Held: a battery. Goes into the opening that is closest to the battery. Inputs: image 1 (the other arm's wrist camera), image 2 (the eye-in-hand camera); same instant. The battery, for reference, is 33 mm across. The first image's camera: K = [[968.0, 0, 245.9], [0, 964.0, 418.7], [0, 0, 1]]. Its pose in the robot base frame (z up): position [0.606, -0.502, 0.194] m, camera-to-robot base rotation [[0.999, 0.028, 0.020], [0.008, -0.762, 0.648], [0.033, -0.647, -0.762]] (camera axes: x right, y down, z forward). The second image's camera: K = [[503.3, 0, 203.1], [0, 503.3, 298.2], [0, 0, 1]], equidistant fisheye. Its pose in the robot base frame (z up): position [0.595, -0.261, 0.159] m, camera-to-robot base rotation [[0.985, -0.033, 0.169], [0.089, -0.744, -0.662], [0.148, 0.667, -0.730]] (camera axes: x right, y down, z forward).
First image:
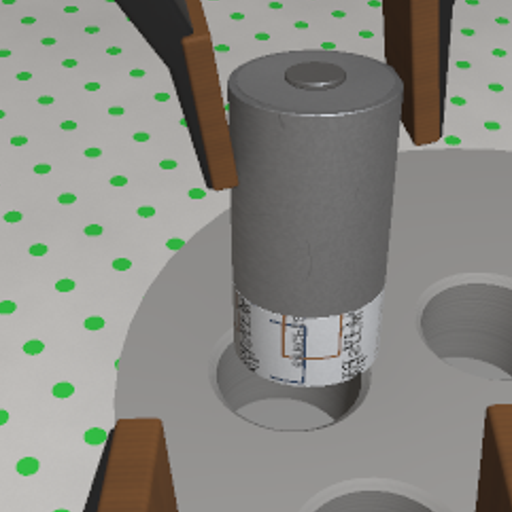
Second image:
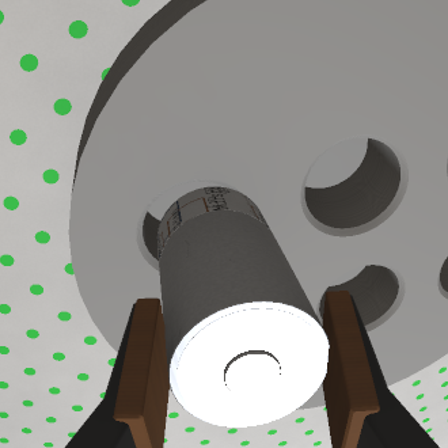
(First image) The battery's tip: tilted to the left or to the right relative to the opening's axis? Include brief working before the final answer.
Tip at (306, 343)
50 mm back along its center line: (313, 134)
If it were straight, that would be at (327, 157)
The difference has a component of 16.7 px to the left
At about 5.22 px/mm, that's 16.7 / 5.22 = 3.2 mm
Its tail end leans asin(3.2 / 50) = 4° that way, so its tip points to the right
Answer: Right

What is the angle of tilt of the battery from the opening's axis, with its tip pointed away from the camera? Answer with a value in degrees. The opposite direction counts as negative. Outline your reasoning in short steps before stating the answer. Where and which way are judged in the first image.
If it were straight, the battery would be seen about 45° from end-on
It's seen about 54° from end-on
Its tail end leans 54 - 45 = 9° further from the camera, so its tip points nearer to the camera
Answer: -9

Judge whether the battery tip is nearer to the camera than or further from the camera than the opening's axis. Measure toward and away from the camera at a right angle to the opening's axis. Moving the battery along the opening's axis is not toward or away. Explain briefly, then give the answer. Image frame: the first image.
The first image: tip at (306, 343), opening at (289, 369)
The second image: tip at (212, 237), opening at (197, 232)
Let g be the gap along the axis, d the offset away from the first image's camera, and s the offset to the right in the first image
s ≈ 3.2 mm
In the first image it looks 6.2 mm out along the axis: 0.69 g + 0.72 d - 0.01 s = 6.2
In the second image it looks 2.6 mm out along the axis: 0.58 g - 0.76 d + 0.3 s = 2.6
Solving: g = 6.3 mm, d = 2.6 mm
Answer: Further
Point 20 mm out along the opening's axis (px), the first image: (295, 305)
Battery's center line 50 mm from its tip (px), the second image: (242, 338)
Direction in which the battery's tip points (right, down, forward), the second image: [-0.11, -0.53, 0.84]
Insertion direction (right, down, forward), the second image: [-0.15, -0.67, 0.73]
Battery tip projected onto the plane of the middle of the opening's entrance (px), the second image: (208, 226)
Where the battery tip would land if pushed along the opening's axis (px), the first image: (304, 362)
